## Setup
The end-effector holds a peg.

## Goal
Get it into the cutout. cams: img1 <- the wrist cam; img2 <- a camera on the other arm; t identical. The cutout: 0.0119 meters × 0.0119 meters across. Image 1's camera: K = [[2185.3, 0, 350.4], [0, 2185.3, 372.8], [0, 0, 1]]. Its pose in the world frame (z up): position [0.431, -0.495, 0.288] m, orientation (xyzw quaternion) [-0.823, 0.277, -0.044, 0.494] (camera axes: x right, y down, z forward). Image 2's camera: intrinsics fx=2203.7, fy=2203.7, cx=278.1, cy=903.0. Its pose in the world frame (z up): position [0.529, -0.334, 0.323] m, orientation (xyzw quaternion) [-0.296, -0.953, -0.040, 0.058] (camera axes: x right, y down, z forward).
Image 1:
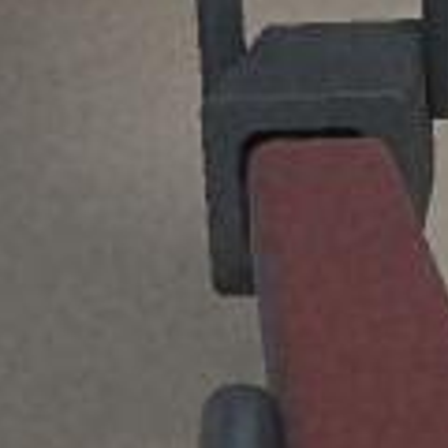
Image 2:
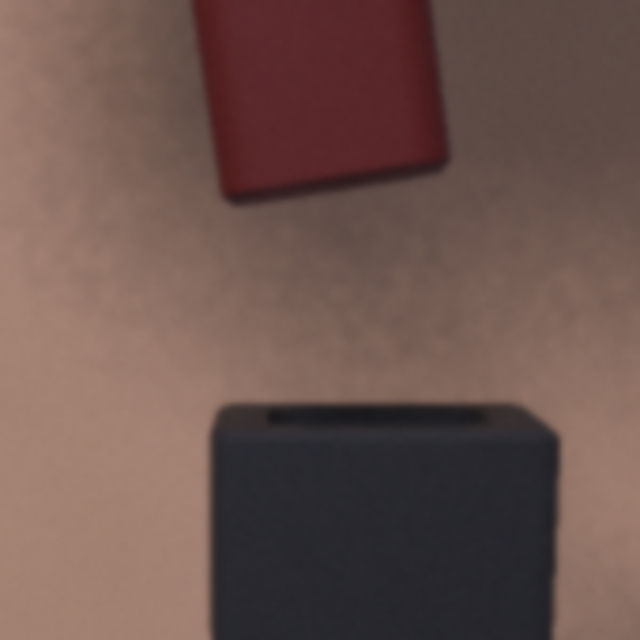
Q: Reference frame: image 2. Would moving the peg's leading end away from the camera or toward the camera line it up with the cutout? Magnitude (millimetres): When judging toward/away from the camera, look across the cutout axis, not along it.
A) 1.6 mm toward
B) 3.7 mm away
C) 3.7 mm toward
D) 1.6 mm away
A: D

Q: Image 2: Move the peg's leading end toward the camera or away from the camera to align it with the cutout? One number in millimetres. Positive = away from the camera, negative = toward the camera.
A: 1.6

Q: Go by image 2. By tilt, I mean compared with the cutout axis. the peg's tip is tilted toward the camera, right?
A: yes

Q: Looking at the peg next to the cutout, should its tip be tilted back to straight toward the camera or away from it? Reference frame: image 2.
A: Its tip should be tilted back away from the camera.

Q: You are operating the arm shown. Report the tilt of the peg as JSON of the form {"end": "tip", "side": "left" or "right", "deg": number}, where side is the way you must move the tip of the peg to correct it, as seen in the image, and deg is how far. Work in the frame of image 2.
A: {"end": "tip", "side": "left", "deg": 9}

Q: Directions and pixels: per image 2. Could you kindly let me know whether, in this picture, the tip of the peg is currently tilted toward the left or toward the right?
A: The tip is tilted toward the right.
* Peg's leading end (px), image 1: (321, 208)
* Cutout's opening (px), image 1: (307, 196)
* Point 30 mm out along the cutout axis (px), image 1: (267, 284)
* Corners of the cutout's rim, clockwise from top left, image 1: (234, 131), (373, 126), (379, 261), (243, 265)
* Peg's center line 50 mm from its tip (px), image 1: (375, 419)
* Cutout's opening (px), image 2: (378, 416)
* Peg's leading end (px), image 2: (336, 186)
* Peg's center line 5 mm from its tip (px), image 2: (322, 84)
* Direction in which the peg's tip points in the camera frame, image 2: [0.15, 0.95, 0.26]
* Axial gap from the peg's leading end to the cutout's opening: 11.7 mm
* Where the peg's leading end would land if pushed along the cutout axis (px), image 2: (335, 418)
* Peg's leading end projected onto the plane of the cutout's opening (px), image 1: (333, 178)

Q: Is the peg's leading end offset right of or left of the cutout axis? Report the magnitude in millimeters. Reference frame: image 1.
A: Right, 2.3 mm

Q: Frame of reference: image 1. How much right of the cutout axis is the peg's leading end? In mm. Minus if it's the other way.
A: 2.3

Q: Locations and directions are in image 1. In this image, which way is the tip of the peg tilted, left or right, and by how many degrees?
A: Left, 9 degrees
